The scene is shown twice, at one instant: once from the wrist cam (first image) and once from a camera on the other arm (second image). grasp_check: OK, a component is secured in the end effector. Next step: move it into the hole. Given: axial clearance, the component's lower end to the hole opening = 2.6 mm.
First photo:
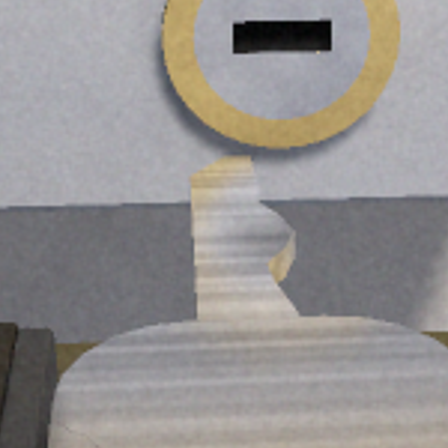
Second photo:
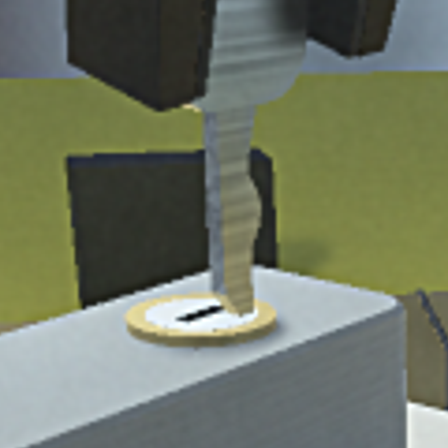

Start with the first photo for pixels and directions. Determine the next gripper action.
Shift the component 4.5 mm right and 8.6 mm towards the camera. Then guide it straight in.
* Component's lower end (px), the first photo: (236, 170)
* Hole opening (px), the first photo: (281, 36)
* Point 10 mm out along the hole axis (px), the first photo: (291, 86)
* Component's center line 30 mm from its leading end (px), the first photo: (265, 409)
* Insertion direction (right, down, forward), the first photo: [-0.06, -0.22, 0.97]
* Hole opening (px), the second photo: (201, 314)
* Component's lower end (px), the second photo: (240, 313)
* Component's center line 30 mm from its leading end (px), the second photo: (228, 41)
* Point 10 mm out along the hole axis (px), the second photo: (195, 230)
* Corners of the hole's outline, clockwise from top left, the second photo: (172, 319), (214, 305), (230, 308), (188, 323)
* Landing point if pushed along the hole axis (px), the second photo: (241, 335)
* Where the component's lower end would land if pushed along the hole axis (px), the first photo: (235, 155)
